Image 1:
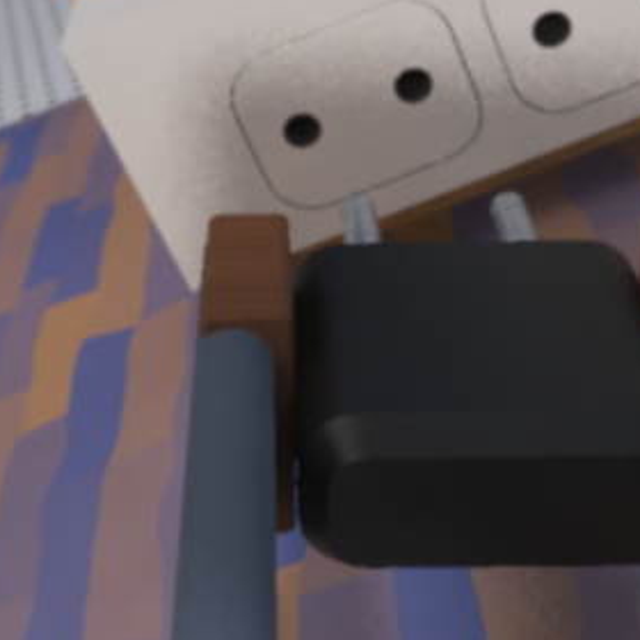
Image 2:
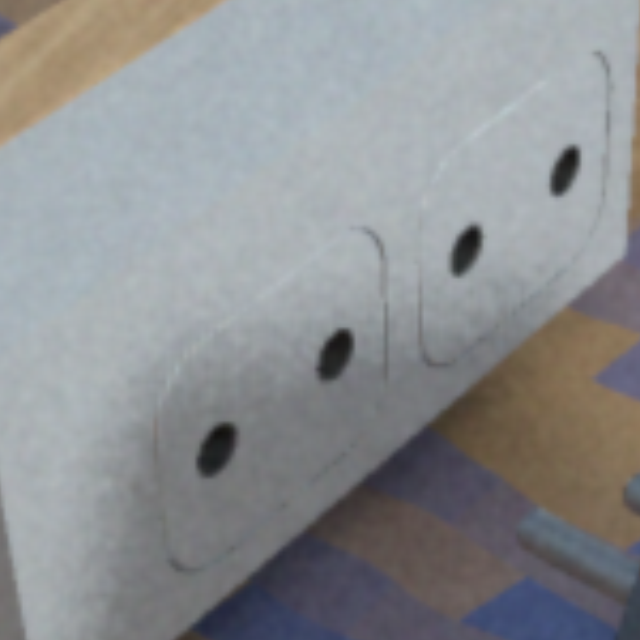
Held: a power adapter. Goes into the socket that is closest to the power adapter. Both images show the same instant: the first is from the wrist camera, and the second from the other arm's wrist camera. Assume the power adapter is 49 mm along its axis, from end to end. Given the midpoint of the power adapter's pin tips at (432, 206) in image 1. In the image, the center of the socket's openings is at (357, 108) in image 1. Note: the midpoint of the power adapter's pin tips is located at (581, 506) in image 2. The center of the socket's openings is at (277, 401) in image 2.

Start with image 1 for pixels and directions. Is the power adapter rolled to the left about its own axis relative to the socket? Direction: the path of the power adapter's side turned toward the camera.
No

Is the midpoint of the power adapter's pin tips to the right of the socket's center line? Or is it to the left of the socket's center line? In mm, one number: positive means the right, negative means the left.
5.6

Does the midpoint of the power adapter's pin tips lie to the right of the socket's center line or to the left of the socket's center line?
Right

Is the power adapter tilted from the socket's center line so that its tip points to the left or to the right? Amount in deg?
Right, 3°

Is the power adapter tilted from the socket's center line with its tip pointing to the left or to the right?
Right

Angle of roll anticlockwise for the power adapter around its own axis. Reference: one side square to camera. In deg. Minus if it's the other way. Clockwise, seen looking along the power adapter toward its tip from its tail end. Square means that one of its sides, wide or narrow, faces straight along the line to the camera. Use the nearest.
-15

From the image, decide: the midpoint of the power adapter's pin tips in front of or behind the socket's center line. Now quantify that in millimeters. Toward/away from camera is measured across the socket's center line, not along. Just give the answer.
In front, 0.8 mm
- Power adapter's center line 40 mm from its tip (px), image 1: (495, 436)
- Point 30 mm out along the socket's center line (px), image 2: (512, 521)
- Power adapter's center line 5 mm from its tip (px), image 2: (621, 528)
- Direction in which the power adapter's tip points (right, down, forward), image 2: [-0.80, -0.47, 0.38]
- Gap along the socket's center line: 34.4 mm
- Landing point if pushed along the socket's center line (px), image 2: (312, 370)
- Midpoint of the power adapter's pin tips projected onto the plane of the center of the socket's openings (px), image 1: (390, 92)
